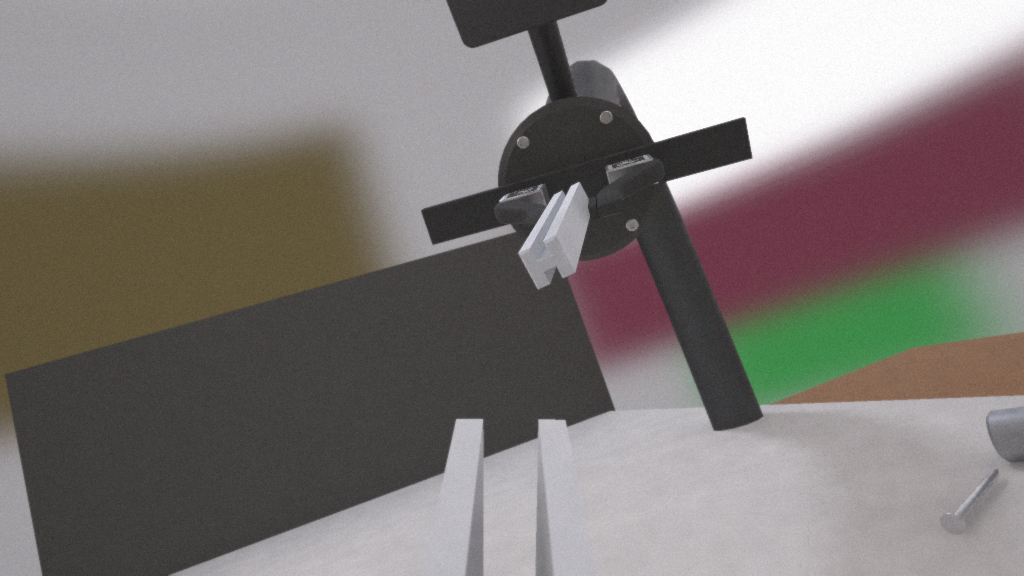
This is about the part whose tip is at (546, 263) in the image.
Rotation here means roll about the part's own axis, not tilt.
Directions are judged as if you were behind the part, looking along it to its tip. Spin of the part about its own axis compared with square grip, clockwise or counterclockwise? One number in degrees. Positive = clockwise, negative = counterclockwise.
+12.0
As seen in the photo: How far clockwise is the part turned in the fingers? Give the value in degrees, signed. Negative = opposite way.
-12.0
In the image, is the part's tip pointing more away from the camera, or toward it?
toward
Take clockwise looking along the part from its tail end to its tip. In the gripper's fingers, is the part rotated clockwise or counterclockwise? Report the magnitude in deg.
12.0° clockwise
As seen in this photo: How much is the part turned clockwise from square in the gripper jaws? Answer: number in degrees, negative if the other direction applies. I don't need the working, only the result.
-12.0
